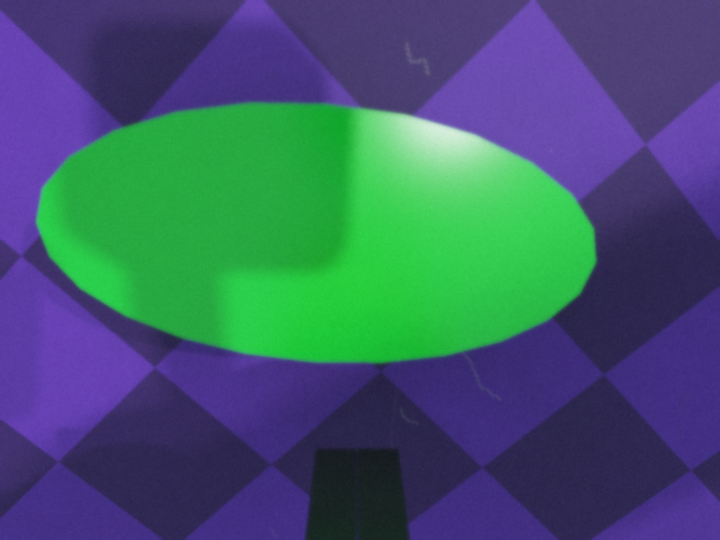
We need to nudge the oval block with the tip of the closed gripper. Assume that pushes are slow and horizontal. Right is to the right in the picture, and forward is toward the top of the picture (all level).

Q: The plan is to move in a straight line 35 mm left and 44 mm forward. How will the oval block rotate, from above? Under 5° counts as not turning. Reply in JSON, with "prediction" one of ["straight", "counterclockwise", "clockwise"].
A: {"prediction": "clockwise"}
